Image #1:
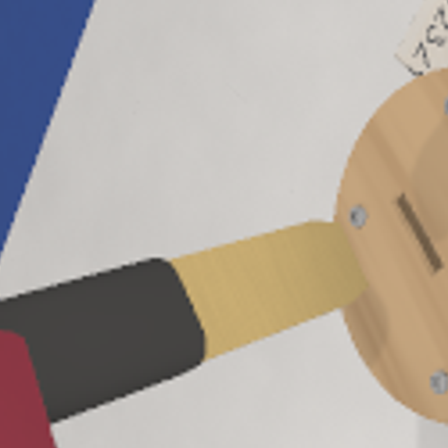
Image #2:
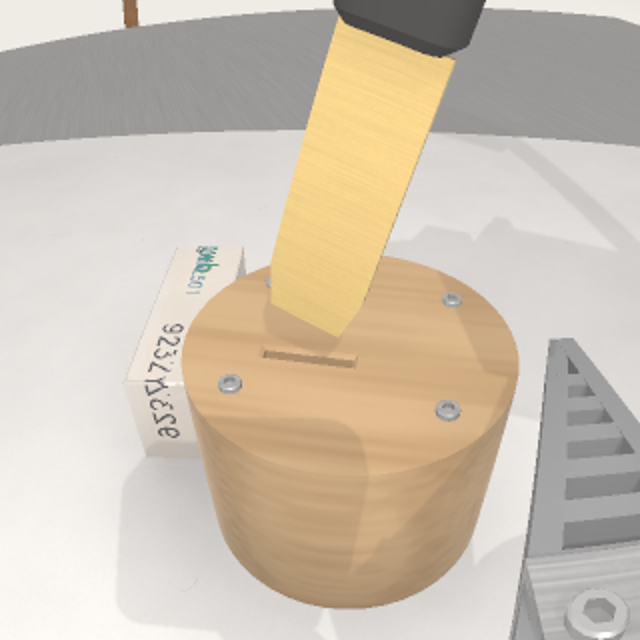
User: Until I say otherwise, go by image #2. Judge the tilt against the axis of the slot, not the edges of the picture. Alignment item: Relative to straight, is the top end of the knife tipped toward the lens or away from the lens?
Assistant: The top end is tipped 3° toward the lens.
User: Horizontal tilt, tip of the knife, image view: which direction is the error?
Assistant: Left
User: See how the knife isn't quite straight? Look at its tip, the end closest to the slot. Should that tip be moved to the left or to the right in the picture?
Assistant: Right
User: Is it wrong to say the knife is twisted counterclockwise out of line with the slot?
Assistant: Yes
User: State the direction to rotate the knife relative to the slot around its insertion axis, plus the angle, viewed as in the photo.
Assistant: counterclockwise, 14°
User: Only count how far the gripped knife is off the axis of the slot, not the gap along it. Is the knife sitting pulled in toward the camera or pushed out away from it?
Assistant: Pulled in toward the camera, 6.6 mm.
